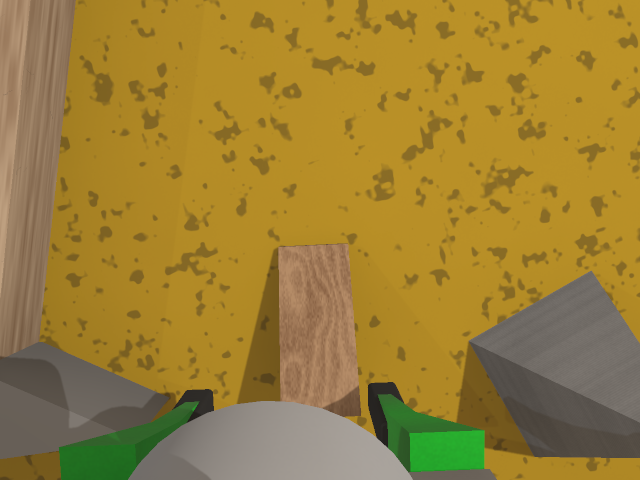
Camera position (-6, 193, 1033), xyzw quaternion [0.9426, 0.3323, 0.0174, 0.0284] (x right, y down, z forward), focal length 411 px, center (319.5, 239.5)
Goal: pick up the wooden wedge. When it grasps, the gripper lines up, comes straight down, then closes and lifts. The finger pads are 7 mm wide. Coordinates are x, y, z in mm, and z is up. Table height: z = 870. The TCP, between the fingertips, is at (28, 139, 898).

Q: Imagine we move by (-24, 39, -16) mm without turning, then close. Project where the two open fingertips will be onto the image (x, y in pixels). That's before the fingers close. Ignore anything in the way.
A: (238, 261) and (378, 256)

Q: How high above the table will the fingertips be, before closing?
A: 11 mm

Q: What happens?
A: A finger catches its edge, and pushes it aside.
